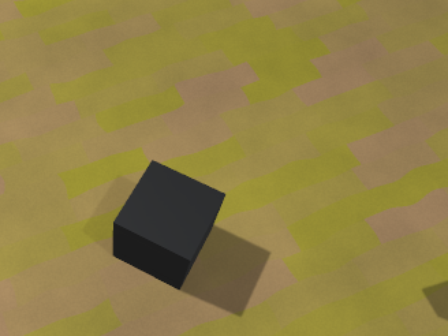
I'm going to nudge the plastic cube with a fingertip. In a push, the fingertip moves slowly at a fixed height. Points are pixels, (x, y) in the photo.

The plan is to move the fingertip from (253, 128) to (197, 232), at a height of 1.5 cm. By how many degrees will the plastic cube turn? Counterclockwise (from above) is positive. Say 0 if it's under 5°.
-40
